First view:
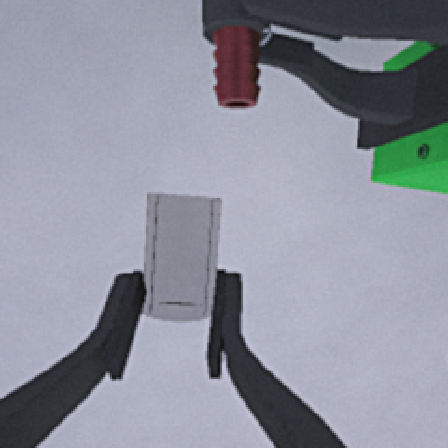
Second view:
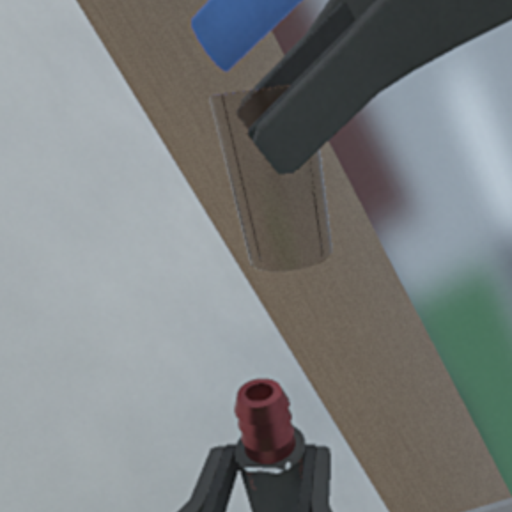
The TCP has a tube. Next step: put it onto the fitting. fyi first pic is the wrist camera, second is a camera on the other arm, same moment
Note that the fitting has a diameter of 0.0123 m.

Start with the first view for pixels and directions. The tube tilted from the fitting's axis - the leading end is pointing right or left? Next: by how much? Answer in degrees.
right, 4.7 deg

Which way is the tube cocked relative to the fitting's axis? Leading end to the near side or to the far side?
near side

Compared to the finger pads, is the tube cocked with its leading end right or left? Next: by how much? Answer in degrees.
right, 5.1 deg

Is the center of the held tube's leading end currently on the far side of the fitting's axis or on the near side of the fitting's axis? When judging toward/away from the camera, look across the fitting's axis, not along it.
near side

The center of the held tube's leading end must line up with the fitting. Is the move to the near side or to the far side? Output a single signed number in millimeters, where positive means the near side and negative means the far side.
-10.2
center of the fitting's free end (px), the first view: (237, 104)
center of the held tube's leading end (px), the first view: (185, 195)
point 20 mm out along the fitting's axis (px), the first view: (238, 184)
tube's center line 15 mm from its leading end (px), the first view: (181, 261)
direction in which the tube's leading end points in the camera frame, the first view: [0.08, -0.99, -0.10]
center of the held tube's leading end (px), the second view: (291, 256)
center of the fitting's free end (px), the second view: (259, 392)
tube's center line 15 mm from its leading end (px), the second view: (276, 172)
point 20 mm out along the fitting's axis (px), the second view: (242, 308)
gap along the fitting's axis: 23.4 mm
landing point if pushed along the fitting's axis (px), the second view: (302, 352)
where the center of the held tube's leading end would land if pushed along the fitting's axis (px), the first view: (183, 90)

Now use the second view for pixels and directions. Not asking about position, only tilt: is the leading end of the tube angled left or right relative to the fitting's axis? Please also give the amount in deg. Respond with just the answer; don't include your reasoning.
right, 4.2 deg

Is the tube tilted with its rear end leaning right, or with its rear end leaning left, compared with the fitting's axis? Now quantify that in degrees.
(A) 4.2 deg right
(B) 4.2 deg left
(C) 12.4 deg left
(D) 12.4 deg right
B
